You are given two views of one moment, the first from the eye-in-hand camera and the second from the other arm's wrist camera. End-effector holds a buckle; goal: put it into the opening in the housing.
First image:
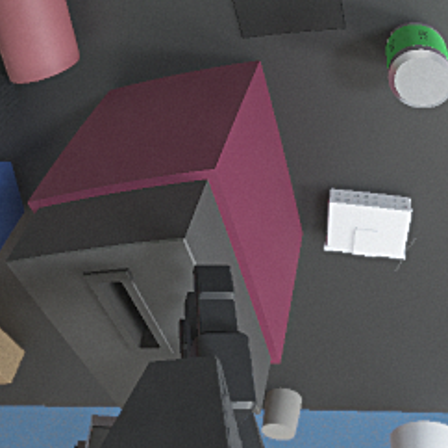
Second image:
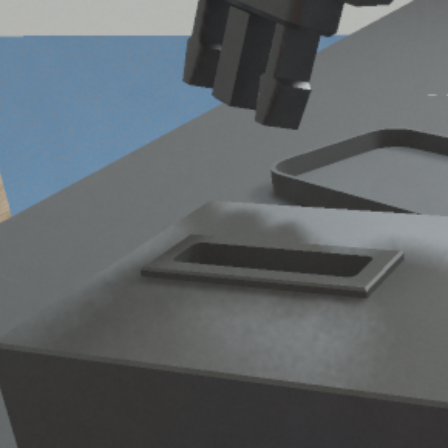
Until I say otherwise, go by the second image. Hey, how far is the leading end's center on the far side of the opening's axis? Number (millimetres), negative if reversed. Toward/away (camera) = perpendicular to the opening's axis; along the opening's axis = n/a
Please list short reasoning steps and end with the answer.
The second image: leading end at x=238, y=104, opening at x=271, y=258
The first image: leading end at x=202, y=297, opening at x=130, y=317
Let g be the gap along the axis, d the offset away from the second image's camera, and s the offset to the right in the second image
s ≈ -1.8 mm
In the second image it looks 28.5 mm out along the axis: 0.93 g + 0.37 d = 28.5
In the first image it looks -10.3 mm out along the axis: 0.82 g - 0.53 d + 0.22 s = -10.3
Solving: g = 14.4 mm, d = 40.9 mm
So: +40.9
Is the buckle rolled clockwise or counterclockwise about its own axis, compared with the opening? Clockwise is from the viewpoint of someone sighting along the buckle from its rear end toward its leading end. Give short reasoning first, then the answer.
Across its leading end, its midline runs from x=220, y=102 to x=255, y=107
Matched to the opening, that would run from x=227, y=105 to x=248, y=104
So it's rolled about 28° clockwise
So: clockwise
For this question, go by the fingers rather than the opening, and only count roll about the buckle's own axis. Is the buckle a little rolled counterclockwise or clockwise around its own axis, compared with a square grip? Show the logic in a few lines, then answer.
Across its leading end, its midline runs from x=220, y=102 to x=255, y=107
Square in the fingers, that would run from x=226, y=104 to x=249, y=104
So it's rolled about 24° clockwise
So: clockwise
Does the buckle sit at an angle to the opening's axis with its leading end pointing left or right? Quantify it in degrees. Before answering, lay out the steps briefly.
Leading end at x=238, y=104
10 mm back along its center line: x=250, y=49
If it were straight, that would be at x=230, y=48
The difference has a component of 19.9 px right
At about 5.63 px/mm, that's 19.9 / 5.63 = 3.5 mm
Its rear end leans asin(3.5 / 10) = 20° that way, so its leading end points left
So: left, 20°
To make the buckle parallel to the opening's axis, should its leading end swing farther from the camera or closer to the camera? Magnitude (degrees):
farther, 3°
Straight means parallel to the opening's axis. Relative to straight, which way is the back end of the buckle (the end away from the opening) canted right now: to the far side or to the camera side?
Far side
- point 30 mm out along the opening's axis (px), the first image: x=99, y=401
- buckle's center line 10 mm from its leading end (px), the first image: x=205, y=335
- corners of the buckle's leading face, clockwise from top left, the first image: x=194, y=264, x=231, y=265, x=208, y=324, x=178, y=324
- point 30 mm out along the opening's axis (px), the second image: x=243, y=61
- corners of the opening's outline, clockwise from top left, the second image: x=169, y=261, x=197, y=241, x=375, y=256, x=354, y=277
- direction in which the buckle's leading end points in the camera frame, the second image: [-0.28, 0.89, 0.36]
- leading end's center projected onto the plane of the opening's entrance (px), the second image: x=249, y=181
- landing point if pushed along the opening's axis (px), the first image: x=215, y=254
